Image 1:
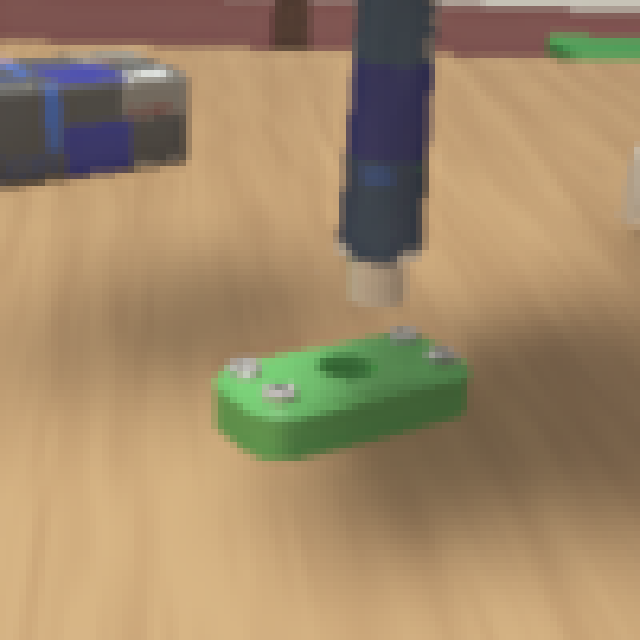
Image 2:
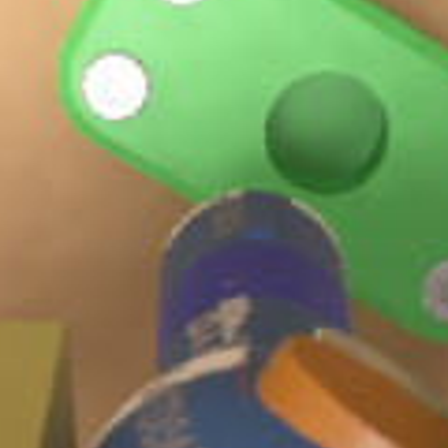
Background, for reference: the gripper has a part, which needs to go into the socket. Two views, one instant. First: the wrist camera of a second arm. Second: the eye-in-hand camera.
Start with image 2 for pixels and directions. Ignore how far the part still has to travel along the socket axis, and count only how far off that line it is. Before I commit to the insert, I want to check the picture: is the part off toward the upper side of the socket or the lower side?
It's off toward the lower side in the picture.
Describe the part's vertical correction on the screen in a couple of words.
Move it up
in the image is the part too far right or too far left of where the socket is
too far left
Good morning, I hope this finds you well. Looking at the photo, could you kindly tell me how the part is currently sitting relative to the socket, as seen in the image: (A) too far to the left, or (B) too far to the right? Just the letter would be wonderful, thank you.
A
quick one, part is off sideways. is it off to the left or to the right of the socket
to the left
